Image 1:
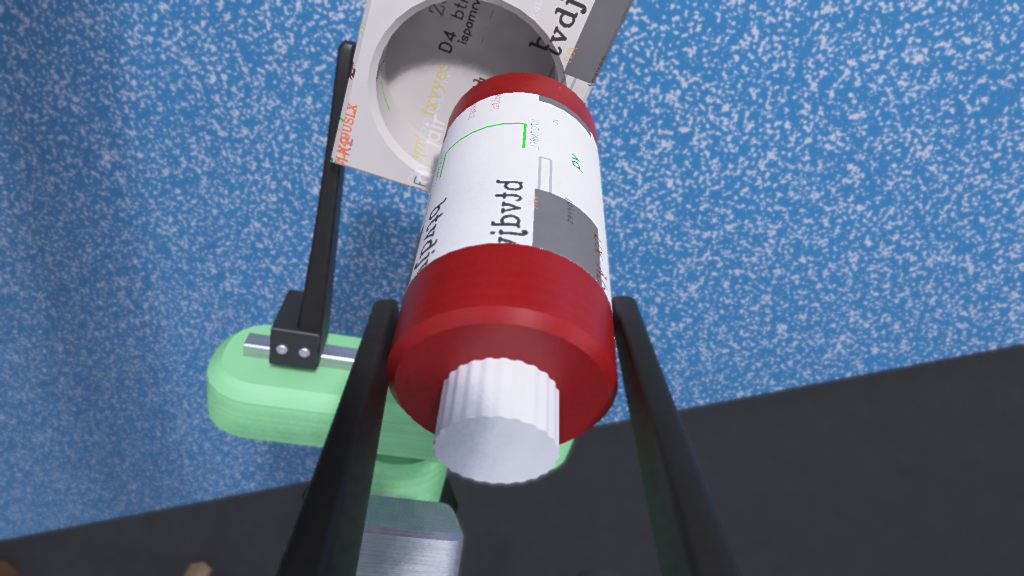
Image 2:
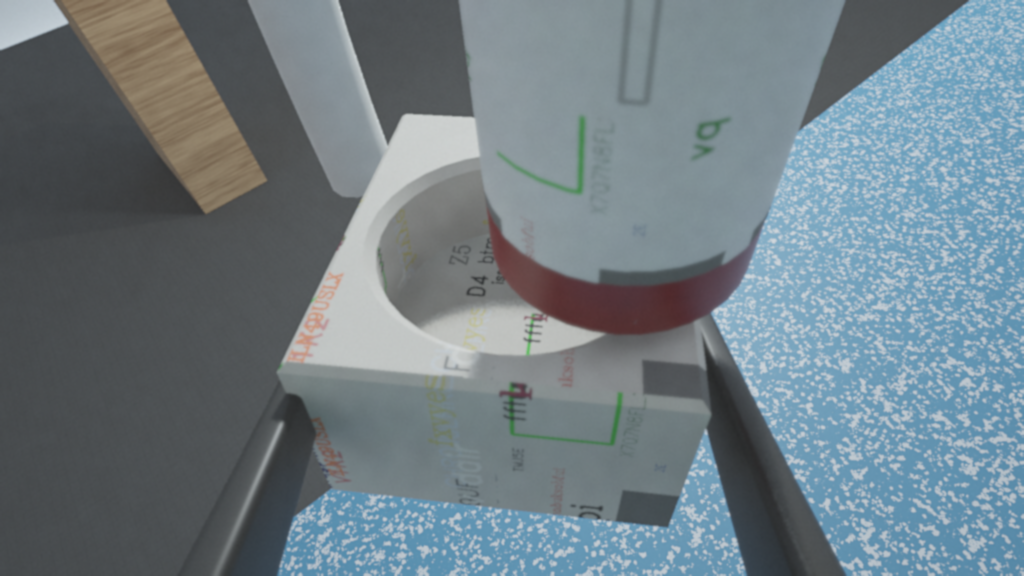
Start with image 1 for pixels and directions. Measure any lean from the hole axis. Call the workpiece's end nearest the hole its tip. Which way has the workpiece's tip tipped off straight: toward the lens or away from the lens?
Toward the lens, by 5.1°.
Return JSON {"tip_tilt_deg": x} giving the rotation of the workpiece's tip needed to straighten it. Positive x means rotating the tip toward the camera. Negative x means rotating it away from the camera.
{"tip_tilt_deg": -5.1}
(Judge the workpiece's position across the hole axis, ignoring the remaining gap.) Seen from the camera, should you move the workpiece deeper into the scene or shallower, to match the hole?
Shallower
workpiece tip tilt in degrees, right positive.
3.9
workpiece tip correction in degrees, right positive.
-3.9
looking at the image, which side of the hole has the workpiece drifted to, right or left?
right
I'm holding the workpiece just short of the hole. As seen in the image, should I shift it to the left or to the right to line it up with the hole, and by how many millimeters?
To the left, 15.7 mm
